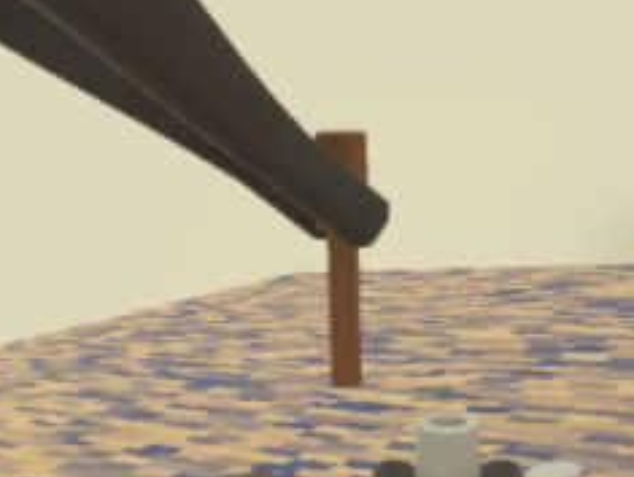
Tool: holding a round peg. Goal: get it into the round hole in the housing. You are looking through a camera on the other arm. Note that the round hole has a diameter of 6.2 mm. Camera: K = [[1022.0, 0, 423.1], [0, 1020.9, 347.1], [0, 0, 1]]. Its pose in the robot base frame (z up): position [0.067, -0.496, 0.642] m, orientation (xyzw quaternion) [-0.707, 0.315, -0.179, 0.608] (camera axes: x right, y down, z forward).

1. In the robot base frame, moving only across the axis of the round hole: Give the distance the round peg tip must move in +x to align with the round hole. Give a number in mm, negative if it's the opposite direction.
+3.1
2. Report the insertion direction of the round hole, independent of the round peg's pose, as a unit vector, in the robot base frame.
[-0.09, 0.09, -0.99]
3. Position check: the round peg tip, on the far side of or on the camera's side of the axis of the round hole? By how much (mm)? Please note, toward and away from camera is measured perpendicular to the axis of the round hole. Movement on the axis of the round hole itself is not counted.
far side, 14.5 mm
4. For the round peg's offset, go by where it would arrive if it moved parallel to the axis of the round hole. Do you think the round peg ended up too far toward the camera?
No
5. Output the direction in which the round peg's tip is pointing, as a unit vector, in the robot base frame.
[-0.09, 0.09, -0.99]
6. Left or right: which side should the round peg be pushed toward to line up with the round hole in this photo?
right
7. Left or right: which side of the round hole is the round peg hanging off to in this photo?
left
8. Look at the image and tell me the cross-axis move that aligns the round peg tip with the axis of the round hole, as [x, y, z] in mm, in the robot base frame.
[3.1, -21.7, -2.2]
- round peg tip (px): [346, 384]
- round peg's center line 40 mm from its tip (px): [340, 145]
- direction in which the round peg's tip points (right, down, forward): [0.01, 0.98, 0.21]
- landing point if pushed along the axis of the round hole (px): [346, 399]
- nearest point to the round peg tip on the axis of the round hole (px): [447, 405]
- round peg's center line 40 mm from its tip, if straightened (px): [340, 145]
